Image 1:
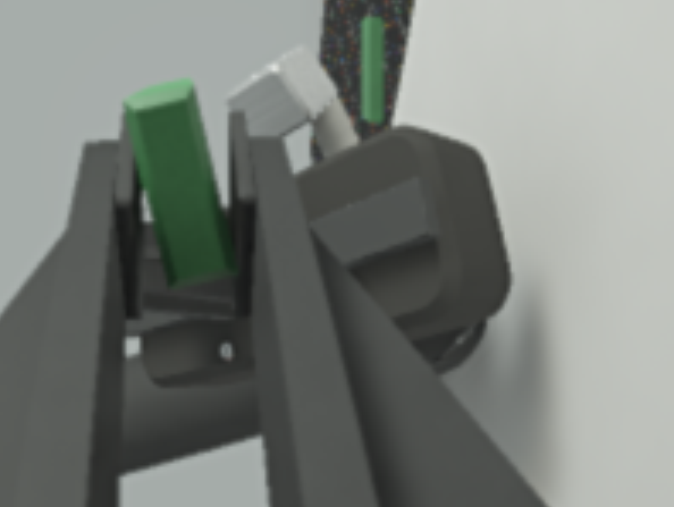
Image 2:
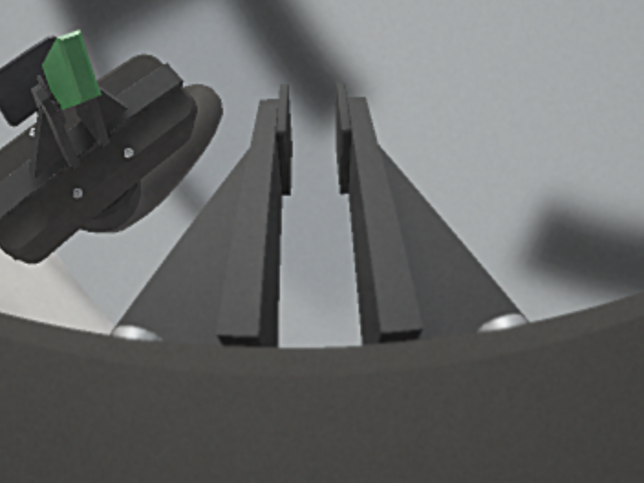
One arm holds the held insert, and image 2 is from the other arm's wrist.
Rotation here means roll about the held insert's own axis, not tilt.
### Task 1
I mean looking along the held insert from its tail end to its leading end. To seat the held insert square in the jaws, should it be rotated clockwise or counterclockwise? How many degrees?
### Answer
12° clockwise
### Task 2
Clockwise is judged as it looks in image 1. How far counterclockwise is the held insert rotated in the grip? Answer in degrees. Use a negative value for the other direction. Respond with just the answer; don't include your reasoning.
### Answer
12
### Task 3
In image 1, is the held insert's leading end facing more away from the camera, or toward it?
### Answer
Away
